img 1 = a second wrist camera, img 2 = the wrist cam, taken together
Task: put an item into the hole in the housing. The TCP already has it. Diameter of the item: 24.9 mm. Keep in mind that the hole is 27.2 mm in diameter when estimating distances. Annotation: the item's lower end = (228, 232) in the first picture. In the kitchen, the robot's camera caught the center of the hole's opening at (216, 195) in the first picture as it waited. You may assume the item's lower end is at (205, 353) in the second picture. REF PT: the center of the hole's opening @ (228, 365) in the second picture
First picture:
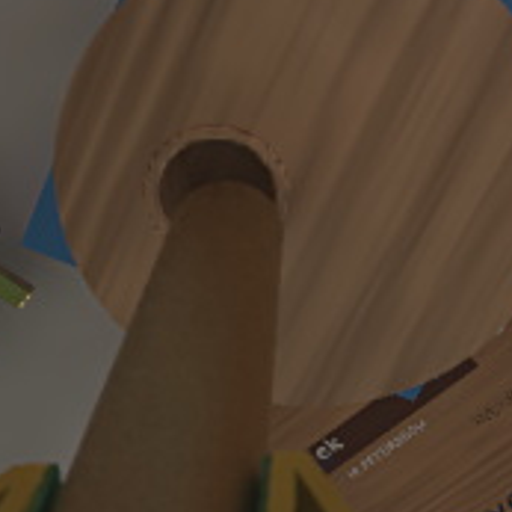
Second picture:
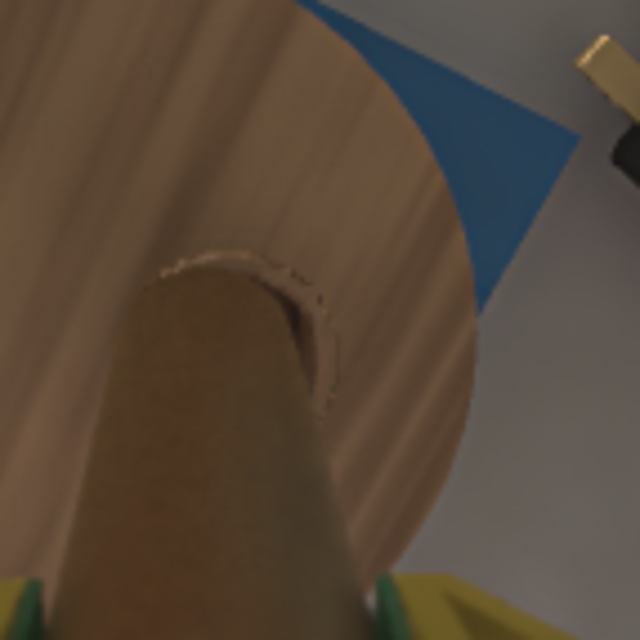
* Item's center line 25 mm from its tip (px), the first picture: (214, 289)
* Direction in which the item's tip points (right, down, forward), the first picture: [-0.06, -0.29, 0.96]
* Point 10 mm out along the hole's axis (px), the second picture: (231, 387)
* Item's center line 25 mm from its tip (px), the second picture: (206, 414)
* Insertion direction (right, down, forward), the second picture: [-0.02, -0.33, 0.94]
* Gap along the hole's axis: 9.7 mm
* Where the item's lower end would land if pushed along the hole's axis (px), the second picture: (203, 334)
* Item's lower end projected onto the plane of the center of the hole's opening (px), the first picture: (233, 215)
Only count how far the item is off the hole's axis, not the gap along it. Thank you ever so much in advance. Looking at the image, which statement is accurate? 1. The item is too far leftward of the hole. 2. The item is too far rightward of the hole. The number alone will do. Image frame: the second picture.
1
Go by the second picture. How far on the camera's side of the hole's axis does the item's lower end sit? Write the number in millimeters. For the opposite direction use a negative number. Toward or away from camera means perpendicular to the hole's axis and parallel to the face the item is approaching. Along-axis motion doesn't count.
5.4
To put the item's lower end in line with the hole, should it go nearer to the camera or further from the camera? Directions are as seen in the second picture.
Further
